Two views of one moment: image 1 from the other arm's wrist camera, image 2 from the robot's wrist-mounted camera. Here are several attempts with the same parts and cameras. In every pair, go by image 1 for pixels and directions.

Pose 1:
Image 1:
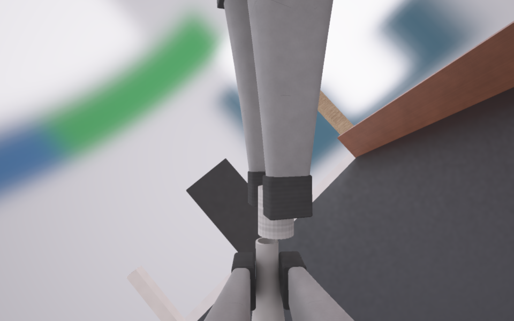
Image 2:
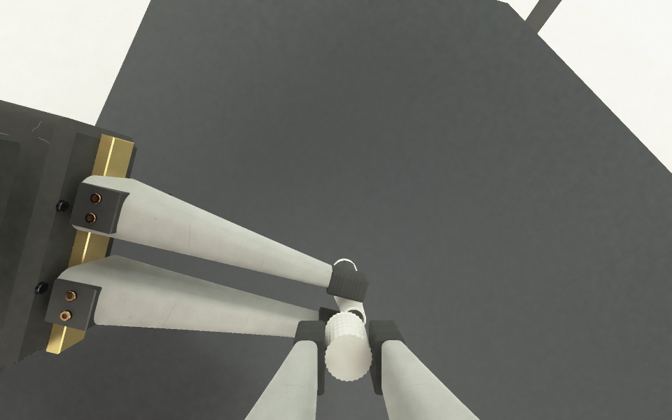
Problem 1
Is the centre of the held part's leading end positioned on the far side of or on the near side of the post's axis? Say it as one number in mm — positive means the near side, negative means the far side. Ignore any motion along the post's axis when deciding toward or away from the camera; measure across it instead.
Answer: 3

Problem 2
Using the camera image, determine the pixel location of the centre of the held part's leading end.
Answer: x=275, y=233

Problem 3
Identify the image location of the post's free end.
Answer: x=266, y=240

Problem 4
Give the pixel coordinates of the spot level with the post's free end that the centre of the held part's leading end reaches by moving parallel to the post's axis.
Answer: x=276, y=242

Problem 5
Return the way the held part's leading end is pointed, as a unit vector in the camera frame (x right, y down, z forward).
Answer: [0.00, 1.00, -0.01]

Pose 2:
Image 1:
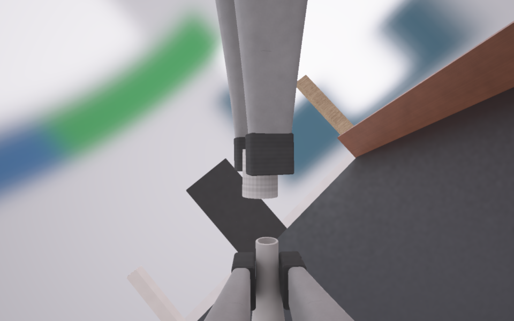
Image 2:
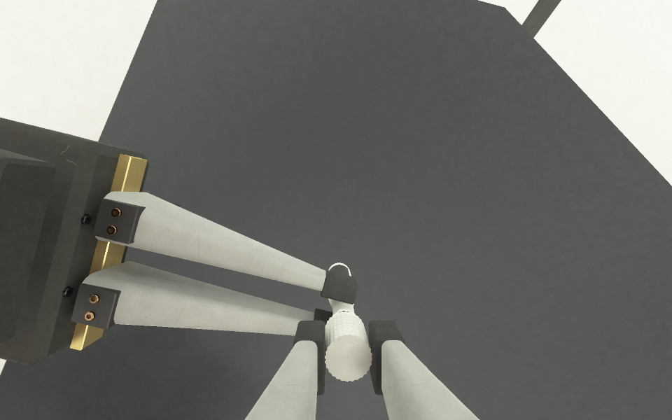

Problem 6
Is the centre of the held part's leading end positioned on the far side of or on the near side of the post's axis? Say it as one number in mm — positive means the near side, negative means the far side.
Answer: 2

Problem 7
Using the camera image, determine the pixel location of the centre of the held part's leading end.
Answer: x=260, y=196

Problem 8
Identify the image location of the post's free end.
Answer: x=266, y=240

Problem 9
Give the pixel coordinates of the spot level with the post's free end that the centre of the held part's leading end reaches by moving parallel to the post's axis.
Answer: x=260, y=241

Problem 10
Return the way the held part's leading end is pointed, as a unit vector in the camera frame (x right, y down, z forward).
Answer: [-0.01, 1.00, -0.02]

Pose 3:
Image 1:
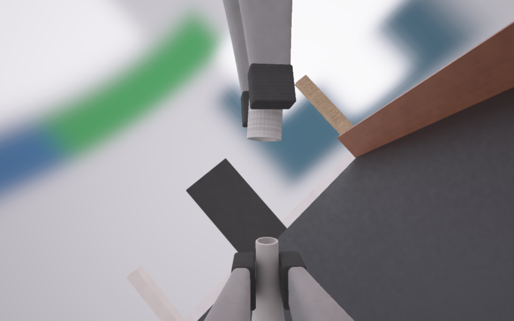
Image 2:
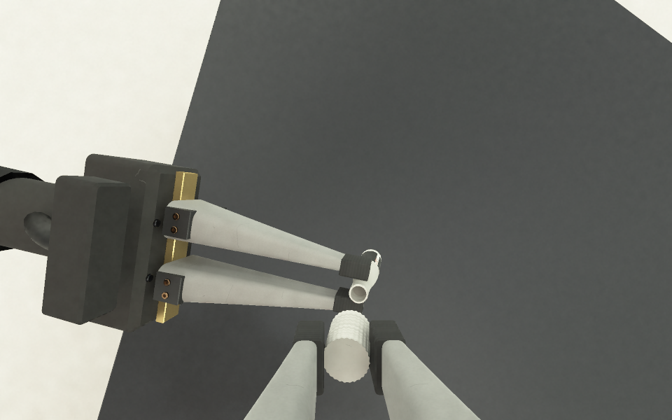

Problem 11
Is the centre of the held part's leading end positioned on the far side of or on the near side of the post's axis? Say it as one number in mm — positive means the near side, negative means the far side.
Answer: -2

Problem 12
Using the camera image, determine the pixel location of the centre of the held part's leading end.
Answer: x=263, y=139

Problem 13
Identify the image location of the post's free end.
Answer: x=266, y=240

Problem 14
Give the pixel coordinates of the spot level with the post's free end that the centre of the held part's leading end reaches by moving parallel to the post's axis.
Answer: x=265, y=239

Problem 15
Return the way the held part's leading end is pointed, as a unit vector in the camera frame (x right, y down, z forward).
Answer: [-0.06, 1.00, -0.06]

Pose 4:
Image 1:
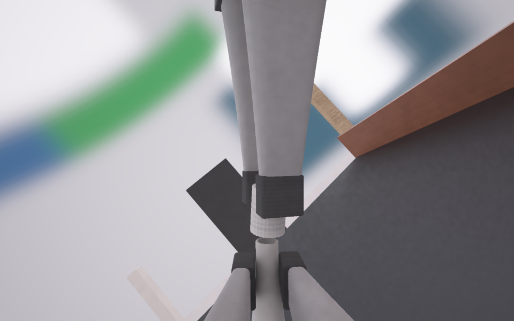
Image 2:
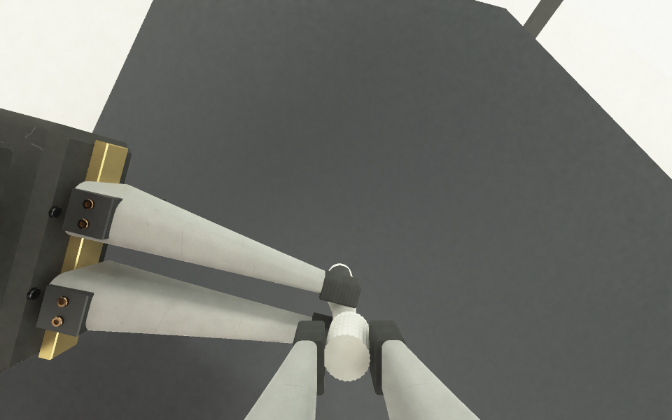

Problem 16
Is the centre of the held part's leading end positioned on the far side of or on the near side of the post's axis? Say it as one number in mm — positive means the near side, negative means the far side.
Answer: -2

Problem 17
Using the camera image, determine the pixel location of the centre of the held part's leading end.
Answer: x=267, y=230

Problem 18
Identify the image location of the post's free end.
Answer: x=266, y=240

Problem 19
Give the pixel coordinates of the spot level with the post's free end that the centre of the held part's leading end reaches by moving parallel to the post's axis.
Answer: x=267, y=239

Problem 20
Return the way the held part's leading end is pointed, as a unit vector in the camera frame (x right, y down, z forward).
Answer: [-0.05, 0.99, 0.10]

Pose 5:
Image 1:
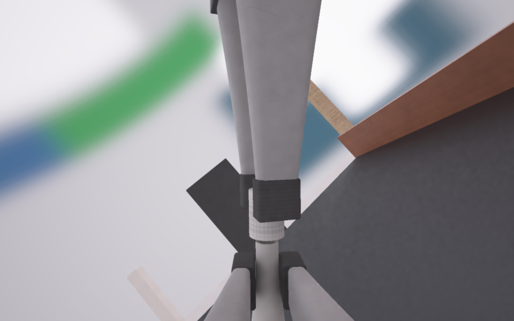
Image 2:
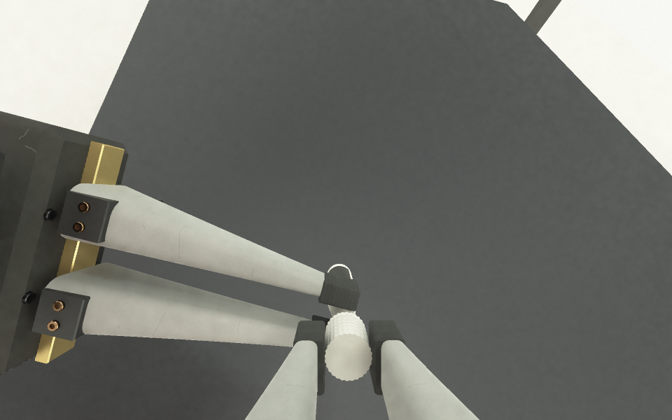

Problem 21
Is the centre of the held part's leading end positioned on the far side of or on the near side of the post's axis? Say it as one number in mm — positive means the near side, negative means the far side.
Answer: 0

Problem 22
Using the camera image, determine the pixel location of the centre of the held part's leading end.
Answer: x=266, y=235

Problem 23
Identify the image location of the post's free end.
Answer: x=266, y=240

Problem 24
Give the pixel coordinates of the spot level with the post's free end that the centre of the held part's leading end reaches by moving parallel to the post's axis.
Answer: x=266, y=240

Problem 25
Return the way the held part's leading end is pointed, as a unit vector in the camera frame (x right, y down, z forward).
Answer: [0.02, 1.00, 0.01]

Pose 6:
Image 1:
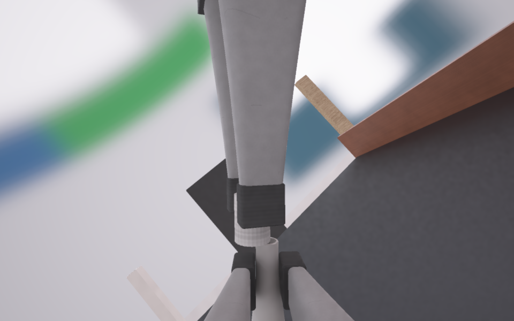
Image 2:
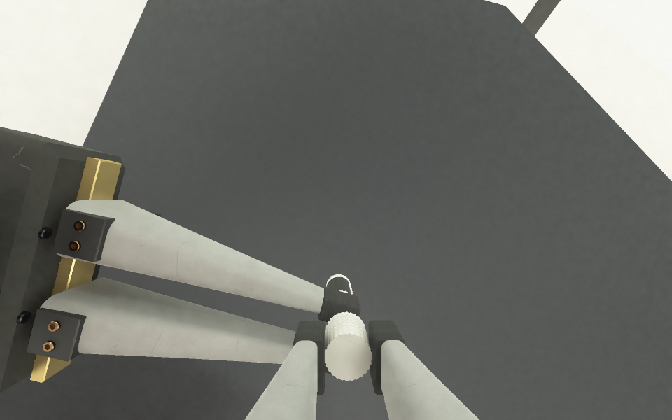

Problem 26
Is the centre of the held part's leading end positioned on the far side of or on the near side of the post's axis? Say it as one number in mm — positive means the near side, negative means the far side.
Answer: 2

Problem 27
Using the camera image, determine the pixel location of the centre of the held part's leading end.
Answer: x=252, y=240

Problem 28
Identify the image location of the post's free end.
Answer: x=266, y=240

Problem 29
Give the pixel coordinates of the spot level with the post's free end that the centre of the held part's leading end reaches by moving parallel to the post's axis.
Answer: x=252, y=242

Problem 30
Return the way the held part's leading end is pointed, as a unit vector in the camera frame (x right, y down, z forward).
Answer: [0.01, 1.00, 0.01]
